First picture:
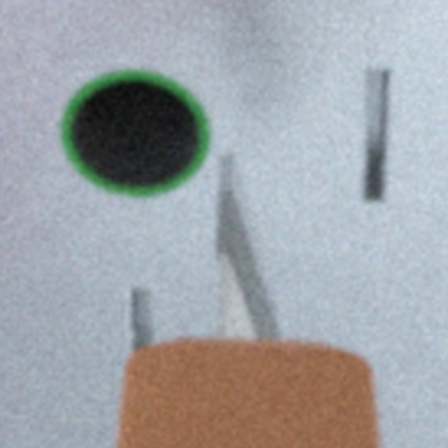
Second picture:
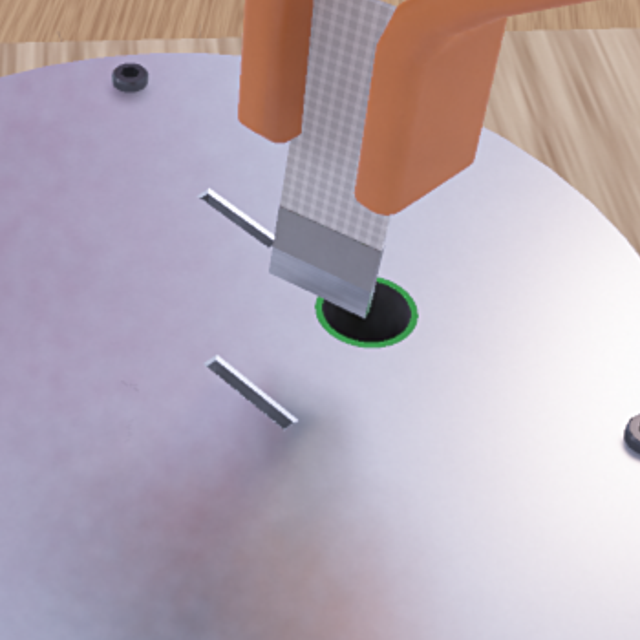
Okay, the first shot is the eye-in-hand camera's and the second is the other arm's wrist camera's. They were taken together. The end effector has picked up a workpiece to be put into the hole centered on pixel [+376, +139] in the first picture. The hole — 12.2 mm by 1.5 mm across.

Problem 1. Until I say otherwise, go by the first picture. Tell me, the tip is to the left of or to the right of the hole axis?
Left
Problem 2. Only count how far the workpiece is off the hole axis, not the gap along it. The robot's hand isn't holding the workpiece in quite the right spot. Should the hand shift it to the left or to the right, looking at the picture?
It should shift it to the right.
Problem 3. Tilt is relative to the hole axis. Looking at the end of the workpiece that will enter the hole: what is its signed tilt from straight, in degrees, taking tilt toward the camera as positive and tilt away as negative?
-3°
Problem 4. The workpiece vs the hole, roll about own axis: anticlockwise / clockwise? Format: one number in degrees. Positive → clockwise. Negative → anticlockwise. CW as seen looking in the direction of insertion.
-16
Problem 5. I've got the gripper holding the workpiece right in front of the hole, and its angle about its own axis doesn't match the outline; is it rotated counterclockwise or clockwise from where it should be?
It's rotated 16° counterclockwise from where it should be.
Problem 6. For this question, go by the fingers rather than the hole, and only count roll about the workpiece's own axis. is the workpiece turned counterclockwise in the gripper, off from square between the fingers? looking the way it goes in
yes
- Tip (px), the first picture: (249, 222)
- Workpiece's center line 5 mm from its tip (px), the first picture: (248, 272)
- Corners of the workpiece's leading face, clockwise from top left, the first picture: (219, 154), (233, 151), (277, 287), (264, 290)
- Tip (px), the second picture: (318, 292)
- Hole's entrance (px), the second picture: (249, 391)
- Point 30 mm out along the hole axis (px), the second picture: (268, 182)
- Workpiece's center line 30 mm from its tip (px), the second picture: (362, 70)
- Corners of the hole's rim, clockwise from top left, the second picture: (206, 364), (216, 357), (294, 420), (284, 427)
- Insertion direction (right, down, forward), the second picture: [0.01, 0.67, 0.74]
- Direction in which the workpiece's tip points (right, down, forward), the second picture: [-0.03, 0.64, 0.77]
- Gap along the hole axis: 9 mm
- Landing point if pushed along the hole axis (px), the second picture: (310, 346)
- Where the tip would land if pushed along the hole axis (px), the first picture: (249, 139)
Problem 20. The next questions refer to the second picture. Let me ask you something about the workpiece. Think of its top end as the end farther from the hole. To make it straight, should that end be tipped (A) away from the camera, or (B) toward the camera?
A
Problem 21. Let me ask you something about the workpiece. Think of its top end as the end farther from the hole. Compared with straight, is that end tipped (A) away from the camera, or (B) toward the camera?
B
